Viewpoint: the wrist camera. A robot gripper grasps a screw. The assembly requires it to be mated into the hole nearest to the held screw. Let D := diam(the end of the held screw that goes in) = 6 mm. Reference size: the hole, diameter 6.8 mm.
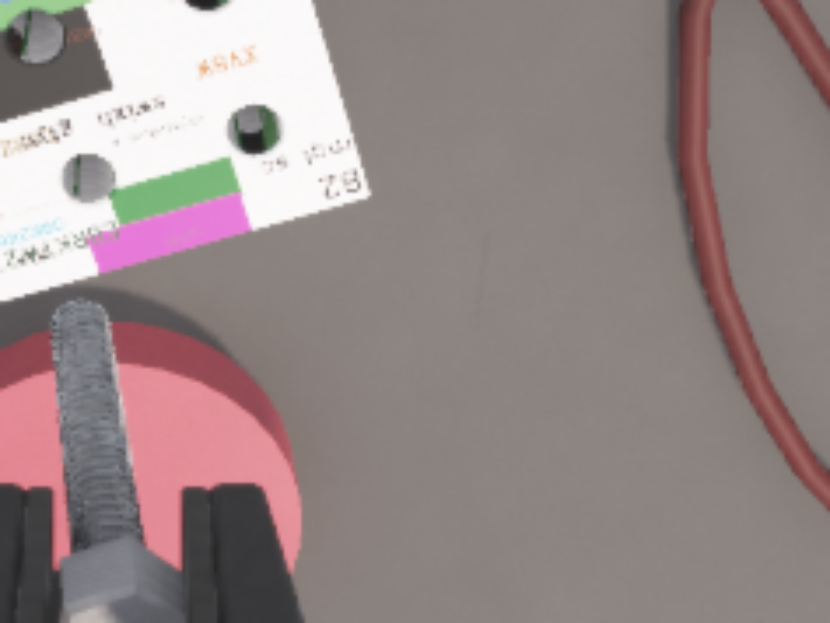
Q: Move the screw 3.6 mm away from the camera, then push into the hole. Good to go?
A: Not yet. Swing the screw's rear end 5.1 degrees left, pivoting on its leading end. Then make that move, and push it straight in.

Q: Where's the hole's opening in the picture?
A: [87, 179]

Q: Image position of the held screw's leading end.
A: [79, 324]

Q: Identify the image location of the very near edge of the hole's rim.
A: [88, 154]

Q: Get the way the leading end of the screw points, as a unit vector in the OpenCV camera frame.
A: [-0.09, -0.34, 0.94]

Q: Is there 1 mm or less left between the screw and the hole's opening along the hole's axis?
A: No

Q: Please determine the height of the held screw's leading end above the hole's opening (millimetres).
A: 38.3 mm

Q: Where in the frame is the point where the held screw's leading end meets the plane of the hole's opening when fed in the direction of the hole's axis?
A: [87, 152]

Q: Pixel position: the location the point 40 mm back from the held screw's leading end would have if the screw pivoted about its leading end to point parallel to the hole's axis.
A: [67, 617]

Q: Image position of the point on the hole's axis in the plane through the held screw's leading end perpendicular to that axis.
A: [80, 356]
